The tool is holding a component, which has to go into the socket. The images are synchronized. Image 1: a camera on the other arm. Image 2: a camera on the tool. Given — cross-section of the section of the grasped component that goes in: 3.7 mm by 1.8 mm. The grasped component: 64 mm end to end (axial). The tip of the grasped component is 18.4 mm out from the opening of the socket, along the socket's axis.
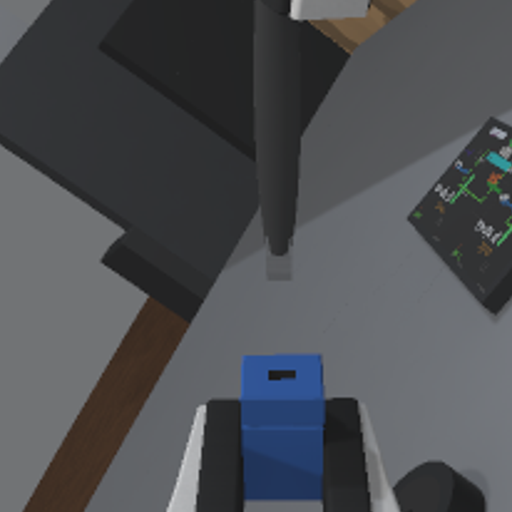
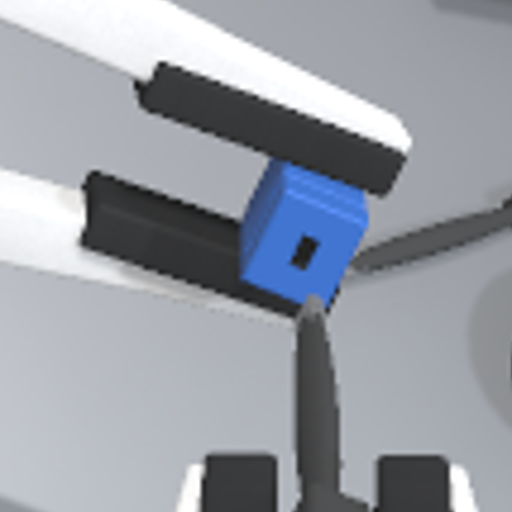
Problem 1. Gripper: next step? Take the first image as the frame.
It's lined up and straight, so guide it straight in.
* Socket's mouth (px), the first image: [282, 374]
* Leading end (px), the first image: [279, 277]
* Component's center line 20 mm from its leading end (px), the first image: [278, 154]
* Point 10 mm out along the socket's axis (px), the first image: [281, 323]
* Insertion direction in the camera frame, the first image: [0.02, 0.74, 0.68]
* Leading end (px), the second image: [309, 309]
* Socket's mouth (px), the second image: [304, 253]
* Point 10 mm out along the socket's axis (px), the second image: [306, 283]
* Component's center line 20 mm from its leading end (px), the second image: [314, 384]
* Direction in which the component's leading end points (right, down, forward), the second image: [-0.01, -0.47, 0.88]
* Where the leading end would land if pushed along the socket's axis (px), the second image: [305, 251]
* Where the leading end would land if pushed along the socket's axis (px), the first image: [280, 375]

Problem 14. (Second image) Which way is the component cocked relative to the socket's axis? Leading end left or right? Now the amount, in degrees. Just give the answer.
0.1° right
